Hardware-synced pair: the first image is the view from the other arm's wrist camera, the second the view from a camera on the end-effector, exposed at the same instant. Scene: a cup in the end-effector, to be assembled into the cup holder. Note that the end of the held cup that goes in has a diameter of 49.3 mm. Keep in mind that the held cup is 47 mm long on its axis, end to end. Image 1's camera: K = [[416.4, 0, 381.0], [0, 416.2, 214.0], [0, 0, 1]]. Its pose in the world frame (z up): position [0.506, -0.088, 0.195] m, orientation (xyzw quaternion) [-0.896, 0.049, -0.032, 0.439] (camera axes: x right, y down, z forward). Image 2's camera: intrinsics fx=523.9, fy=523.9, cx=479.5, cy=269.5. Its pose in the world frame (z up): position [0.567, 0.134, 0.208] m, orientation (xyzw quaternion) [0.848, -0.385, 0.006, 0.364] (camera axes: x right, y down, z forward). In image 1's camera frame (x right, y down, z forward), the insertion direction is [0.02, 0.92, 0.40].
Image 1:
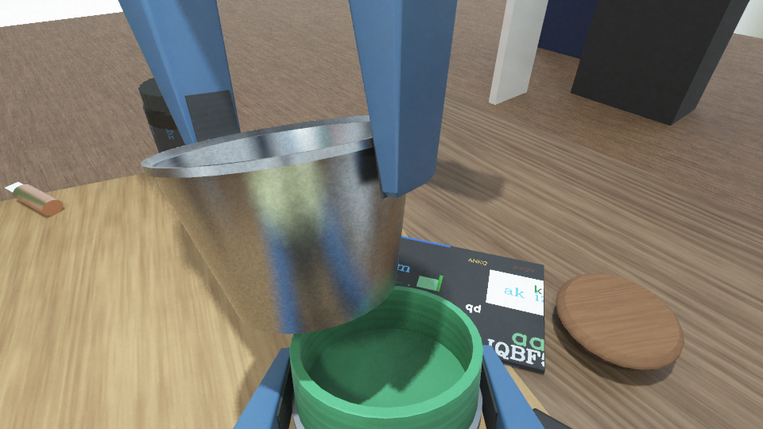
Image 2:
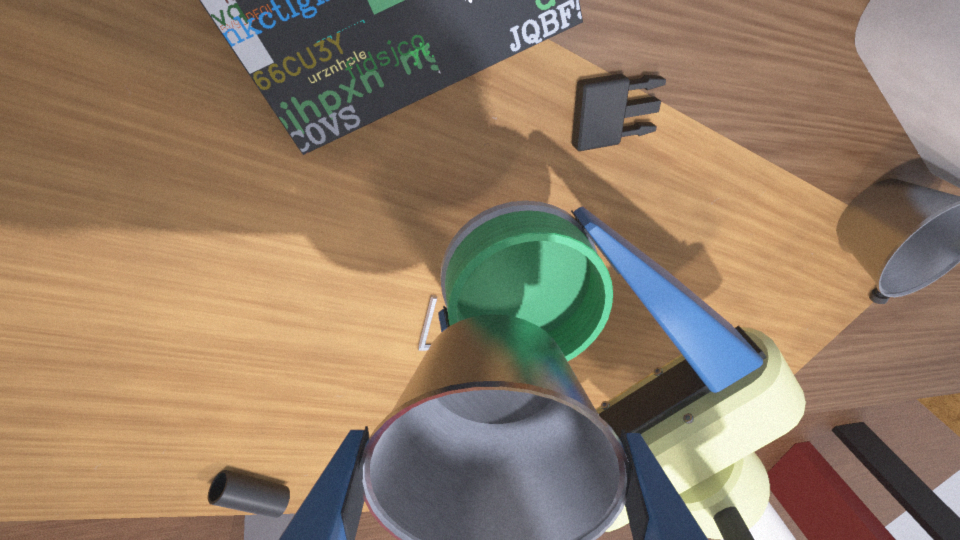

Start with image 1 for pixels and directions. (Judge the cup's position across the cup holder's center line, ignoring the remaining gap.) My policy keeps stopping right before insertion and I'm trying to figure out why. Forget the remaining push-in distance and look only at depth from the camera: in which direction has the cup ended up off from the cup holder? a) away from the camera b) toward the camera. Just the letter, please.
a
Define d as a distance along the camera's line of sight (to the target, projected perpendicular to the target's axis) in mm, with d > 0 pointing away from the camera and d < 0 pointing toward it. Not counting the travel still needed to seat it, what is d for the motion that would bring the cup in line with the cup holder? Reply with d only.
-3
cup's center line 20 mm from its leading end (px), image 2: x=494, y=415
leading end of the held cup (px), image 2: x=494, y=372
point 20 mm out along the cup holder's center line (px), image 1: x=385, y=285
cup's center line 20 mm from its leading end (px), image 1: x=305, y=226
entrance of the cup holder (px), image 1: x=385, y=337
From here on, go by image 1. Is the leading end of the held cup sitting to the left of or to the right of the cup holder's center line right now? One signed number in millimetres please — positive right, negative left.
-21
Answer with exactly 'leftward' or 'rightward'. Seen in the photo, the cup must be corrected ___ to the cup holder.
rightward
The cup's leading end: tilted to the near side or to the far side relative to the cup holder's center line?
near side
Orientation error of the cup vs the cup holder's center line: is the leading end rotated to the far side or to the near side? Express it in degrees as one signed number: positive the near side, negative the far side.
5
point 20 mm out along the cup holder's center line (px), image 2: x=543, y=341
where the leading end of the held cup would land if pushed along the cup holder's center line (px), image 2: x=486, y=339
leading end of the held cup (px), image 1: x=318, y=286
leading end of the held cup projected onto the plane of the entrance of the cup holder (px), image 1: x=322, y=336
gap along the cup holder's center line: 20 mm
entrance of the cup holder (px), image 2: x=531, y=308
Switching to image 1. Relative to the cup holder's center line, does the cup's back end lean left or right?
left
